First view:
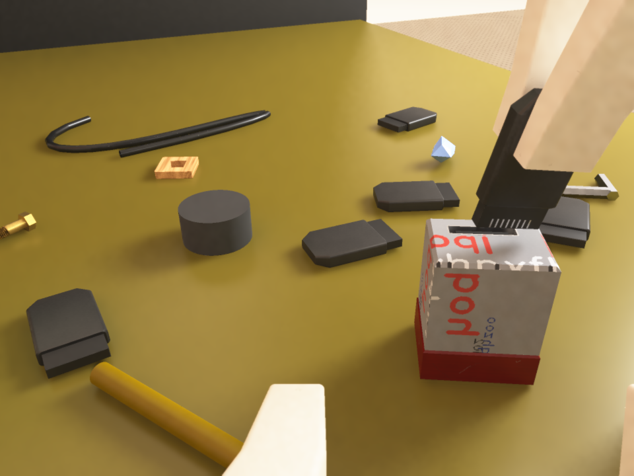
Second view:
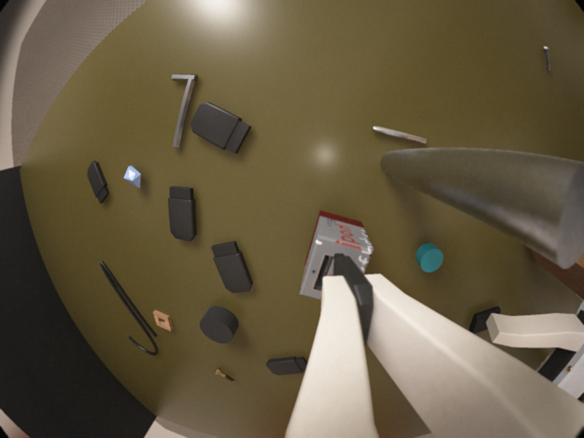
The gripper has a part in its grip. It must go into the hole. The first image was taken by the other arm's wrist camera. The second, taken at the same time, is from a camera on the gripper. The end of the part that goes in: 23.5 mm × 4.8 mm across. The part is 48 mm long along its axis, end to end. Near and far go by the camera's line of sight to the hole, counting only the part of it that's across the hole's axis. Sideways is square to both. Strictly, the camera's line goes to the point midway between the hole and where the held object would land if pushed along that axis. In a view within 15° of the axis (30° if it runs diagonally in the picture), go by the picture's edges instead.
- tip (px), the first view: (504, 224)
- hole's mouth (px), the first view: (482, 230)
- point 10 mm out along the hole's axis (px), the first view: (486, 206)
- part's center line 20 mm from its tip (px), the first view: (527, 175)
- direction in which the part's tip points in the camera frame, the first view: [-0.15, 0.78, 0.61]
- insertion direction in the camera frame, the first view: [0.01, 0.86, 0.52]
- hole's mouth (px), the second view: (322, 273)
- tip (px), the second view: (337, 274)
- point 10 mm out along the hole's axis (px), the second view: (322, 283)
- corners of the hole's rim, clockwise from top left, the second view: (324, 254), (333, 256), (321, 291), (312, 289)
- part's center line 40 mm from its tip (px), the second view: (357, 314)
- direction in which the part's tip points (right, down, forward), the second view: [0.00, -0.15, 0.99]
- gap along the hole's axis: 0.006 m
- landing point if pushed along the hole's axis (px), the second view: (336, 268)
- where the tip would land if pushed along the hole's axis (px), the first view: (501, 240)
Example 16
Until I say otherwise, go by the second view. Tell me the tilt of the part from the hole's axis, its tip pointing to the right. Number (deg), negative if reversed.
-9
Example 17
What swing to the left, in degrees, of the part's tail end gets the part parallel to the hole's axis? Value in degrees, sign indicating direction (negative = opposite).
9
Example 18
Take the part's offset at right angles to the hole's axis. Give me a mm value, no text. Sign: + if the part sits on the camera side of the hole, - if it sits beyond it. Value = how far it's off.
3
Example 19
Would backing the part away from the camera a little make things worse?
No
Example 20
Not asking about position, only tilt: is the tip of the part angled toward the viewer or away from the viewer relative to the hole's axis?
away
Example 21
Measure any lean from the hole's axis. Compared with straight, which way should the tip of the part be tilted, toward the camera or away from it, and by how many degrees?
Toward the camera, 7°
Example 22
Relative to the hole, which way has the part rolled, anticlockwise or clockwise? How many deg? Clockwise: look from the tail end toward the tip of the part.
anticlockwise, 14°
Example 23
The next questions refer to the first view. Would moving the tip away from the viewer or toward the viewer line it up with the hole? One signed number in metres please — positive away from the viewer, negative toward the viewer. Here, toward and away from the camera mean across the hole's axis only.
0.005
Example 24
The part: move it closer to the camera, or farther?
Farther
